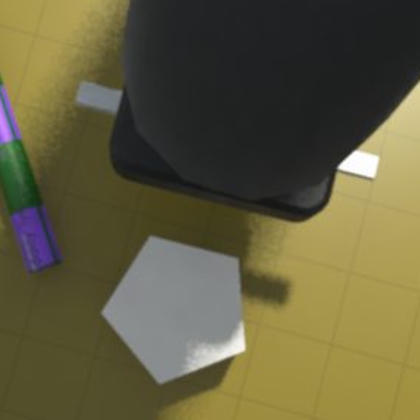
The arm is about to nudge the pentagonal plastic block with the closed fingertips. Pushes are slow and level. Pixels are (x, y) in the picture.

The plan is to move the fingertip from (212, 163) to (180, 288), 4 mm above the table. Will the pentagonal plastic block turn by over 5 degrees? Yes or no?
No
